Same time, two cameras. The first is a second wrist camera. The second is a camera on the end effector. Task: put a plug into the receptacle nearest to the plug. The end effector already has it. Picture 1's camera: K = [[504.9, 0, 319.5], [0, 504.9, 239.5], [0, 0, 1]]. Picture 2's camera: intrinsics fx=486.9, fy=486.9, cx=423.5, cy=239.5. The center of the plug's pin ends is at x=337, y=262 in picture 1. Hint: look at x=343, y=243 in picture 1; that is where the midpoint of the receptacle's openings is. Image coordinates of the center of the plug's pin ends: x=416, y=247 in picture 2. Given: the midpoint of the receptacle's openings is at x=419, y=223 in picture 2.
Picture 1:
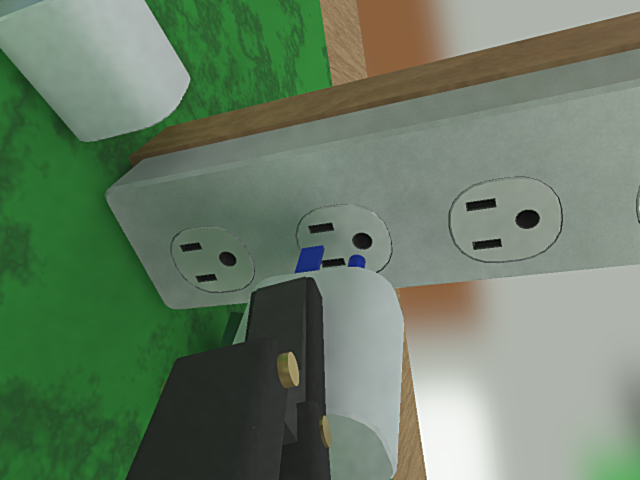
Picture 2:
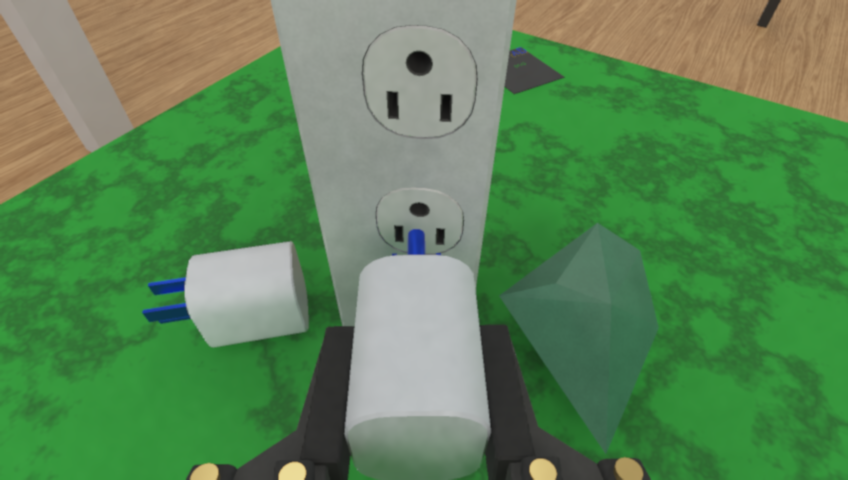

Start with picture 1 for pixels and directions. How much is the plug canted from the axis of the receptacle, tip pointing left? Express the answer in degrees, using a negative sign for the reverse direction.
4
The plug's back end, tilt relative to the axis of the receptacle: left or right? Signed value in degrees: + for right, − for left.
4
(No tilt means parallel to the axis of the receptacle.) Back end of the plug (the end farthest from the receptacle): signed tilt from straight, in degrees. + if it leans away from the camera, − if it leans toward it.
4°
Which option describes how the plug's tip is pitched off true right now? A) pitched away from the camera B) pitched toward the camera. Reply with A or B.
B
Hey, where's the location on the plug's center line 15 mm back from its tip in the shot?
x=329, y=300
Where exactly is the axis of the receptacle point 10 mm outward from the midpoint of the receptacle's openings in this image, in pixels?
x=337, y=263
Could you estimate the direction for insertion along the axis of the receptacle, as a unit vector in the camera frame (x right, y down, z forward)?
[0.21, -0.55, 0.81]
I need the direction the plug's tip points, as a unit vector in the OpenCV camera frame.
[0.16, -0.62, 0.76]
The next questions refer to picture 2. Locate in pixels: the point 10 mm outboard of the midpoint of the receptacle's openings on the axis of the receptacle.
x=416, y=248
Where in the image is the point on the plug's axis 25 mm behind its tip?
x=417, y=321
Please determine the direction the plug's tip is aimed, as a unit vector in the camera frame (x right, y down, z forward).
[-0.02, -0.73, 0.68]
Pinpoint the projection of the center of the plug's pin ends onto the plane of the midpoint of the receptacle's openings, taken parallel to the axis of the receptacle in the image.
x=419, y=223
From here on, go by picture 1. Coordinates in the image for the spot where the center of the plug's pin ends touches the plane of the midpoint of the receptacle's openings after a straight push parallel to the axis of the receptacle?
x=343, y=243
